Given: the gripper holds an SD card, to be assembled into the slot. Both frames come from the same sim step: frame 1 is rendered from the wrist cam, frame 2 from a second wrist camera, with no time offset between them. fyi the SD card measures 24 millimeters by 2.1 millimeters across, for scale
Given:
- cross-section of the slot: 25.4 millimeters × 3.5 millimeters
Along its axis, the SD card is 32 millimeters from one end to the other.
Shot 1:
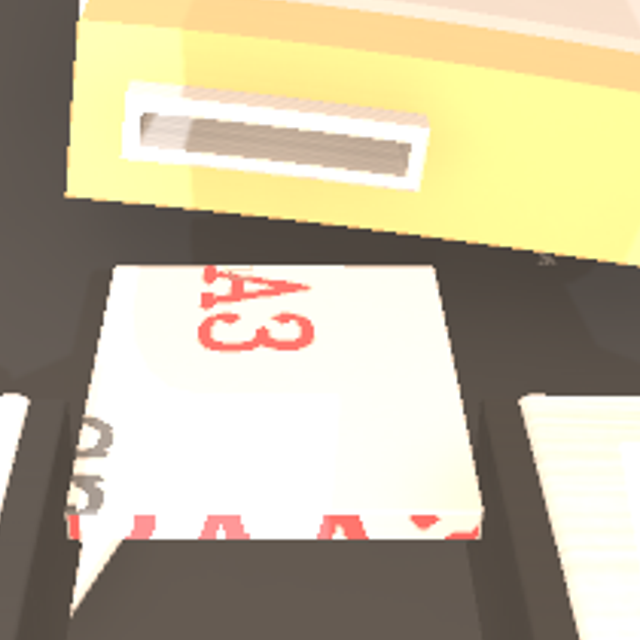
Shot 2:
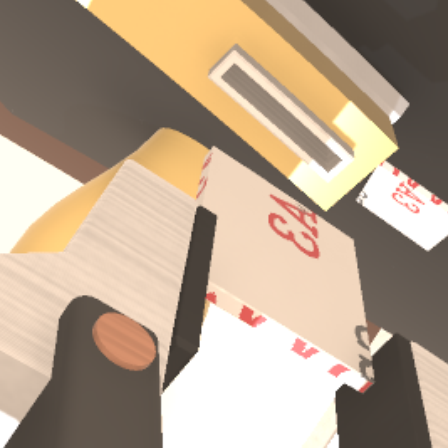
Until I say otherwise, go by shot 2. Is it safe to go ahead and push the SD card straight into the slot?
No. Twist the SD card 7.1° clockwise, as seen from its back end. Then guide it straight in.
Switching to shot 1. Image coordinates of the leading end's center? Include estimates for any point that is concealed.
(274, 276)
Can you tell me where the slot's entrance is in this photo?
(275, 143)
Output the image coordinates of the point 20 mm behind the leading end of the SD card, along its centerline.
(274, 416)
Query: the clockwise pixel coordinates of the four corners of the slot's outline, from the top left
(141, 111), (412, 143), (406, 177), (138, 146)
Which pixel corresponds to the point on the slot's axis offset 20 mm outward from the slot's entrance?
(275, 228)
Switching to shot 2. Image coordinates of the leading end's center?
(281, 198)
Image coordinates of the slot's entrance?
(282, 119)
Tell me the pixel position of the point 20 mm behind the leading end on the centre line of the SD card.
(281, 275)
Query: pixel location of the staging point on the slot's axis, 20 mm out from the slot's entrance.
(281, 168)
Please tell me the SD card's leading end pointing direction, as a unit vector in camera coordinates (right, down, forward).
[0.00, -0.60, 0.80]
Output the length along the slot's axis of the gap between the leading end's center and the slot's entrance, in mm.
29.5
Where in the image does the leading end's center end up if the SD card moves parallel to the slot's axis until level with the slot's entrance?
(282, 119)
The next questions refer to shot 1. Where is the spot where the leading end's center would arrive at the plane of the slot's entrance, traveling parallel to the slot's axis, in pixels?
(274, 142)
